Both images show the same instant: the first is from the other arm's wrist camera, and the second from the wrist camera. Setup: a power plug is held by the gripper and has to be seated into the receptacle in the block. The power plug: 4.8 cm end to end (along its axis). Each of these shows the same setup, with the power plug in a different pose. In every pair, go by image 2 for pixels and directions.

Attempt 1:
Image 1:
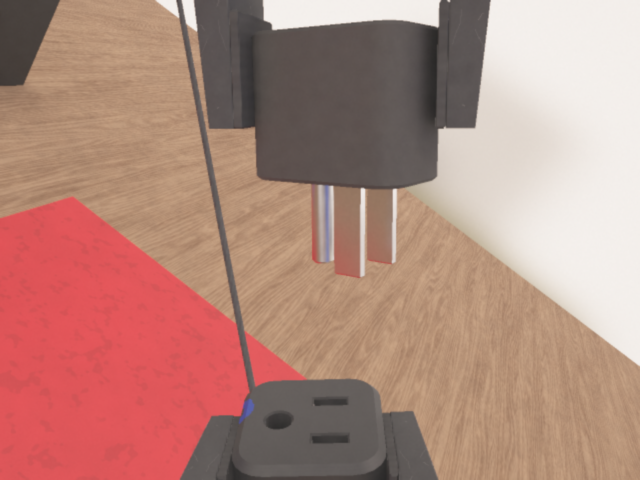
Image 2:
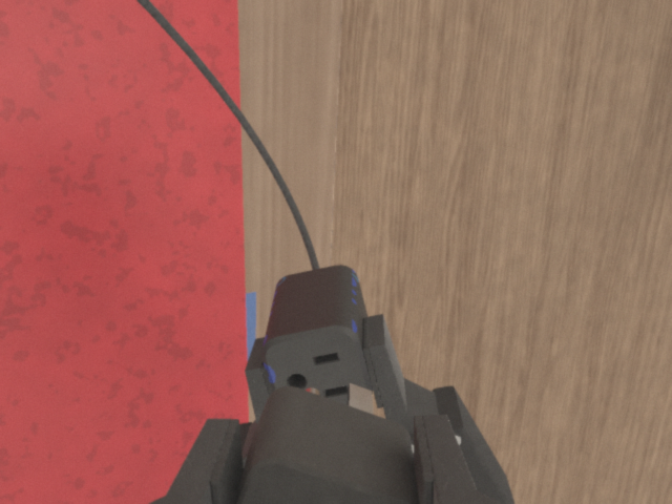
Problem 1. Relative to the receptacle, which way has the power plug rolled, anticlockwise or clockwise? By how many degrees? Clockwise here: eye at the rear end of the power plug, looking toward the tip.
34 degrees clockwise

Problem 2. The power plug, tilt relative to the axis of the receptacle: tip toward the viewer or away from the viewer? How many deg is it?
8 degrees away

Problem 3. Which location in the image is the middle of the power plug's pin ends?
x=332, y=402

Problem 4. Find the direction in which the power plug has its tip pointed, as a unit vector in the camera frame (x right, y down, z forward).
[0.03, -0.29, 0.96]

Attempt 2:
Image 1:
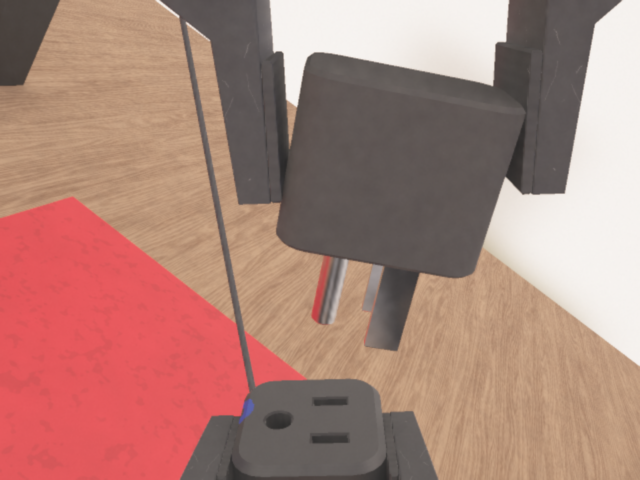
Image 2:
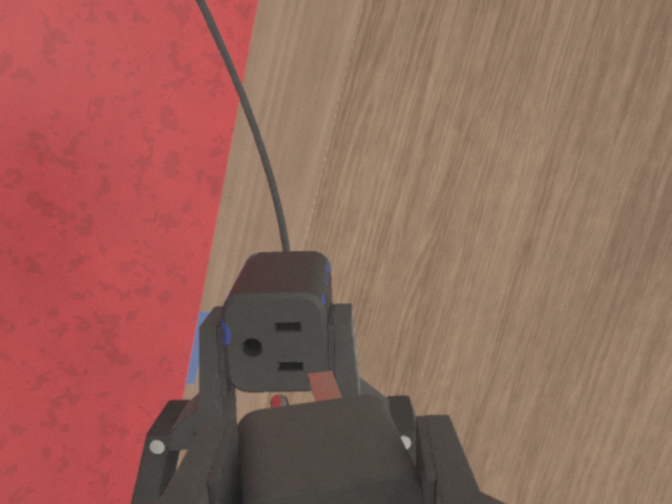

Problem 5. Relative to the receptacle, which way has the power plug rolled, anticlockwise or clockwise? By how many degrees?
0 degrees

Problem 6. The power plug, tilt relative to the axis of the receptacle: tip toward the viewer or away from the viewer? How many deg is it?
0 degrees

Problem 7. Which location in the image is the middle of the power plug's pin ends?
x=301, y=397

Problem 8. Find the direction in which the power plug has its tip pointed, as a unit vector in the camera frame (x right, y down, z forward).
[-0.20, -0.34, 0.92]

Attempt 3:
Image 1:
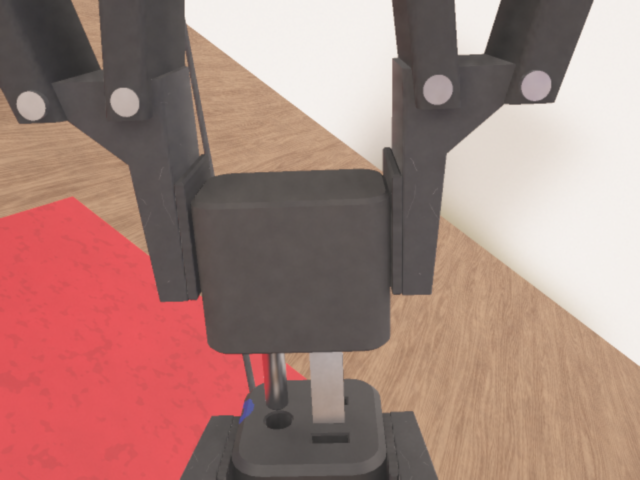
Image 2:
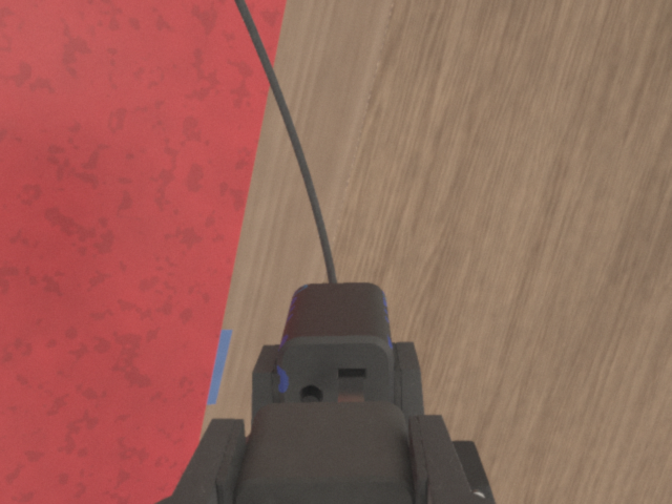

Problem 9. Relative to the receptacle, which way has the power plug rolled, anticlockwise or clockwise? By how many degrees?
0 degrees

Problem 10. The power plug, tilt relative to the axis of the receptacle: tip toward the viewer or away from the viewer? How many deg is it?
0 degrees

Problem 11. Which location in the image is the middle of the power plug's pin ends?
x=332, y=402

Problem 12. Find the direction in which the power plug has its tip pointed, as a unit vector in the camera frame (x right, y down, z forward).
[0.03, -0.29, 0.96]

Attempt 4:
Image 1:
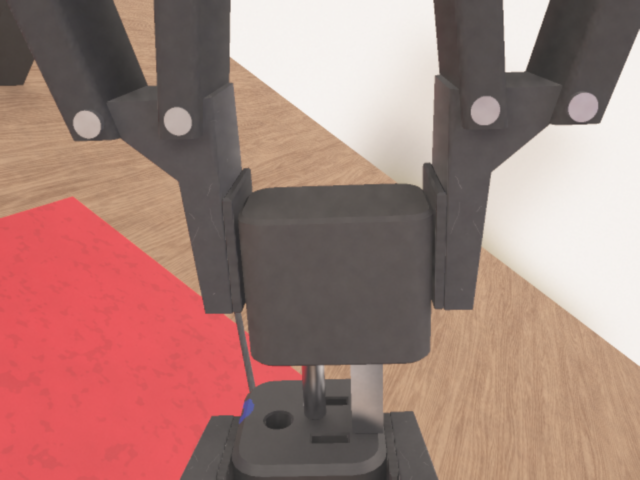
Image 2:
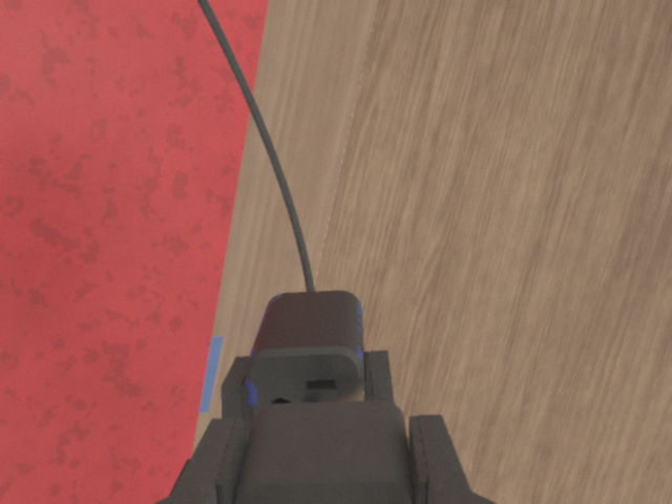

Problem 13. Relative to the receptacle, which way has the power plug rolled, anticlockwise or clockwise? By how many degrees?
0 degrees

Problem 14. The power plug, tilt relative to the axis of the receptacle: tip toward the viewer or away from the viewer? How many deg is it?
0 degrees

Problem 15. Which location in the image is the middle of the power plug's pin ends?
x=332, y=402

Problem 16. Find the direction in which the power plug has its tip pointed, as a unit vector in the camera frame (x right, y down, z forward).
[0.03, -0.29, 0.96]

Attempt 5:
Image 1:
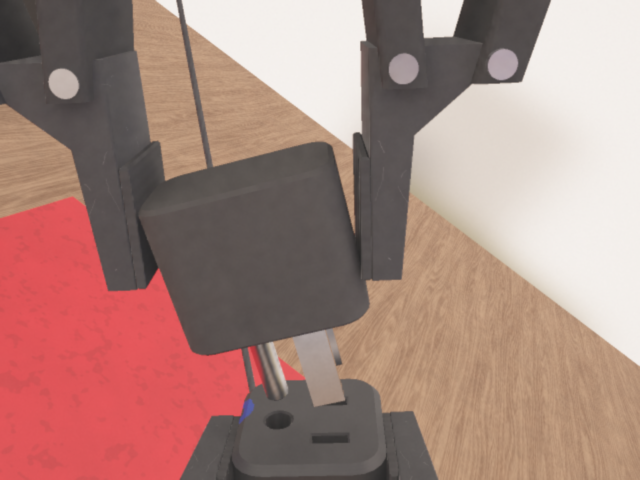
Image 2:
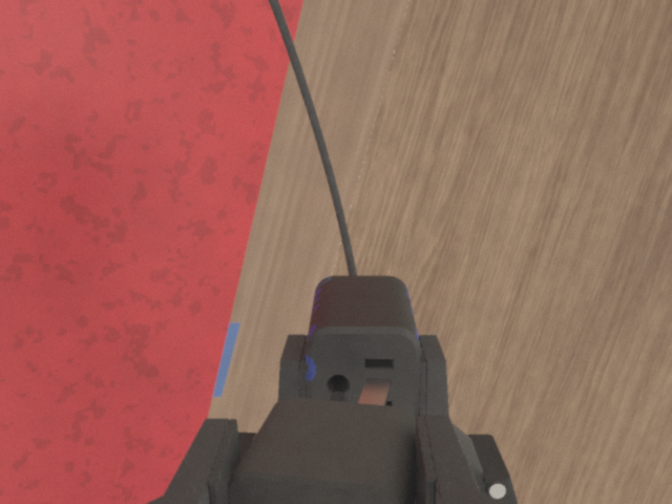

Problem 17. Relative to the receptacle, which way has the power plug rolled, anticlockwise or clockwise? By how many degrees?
2 degrees anticlockwise

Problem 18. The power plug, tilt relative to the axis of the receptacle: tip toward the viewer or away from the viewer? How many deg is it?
2 degrees toward

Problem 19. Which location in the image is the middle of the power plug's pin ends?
x=361, y=400

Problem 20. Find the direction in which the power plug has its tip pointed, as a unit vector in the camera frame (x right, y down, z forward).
[0.23, -0.31, 0.92]
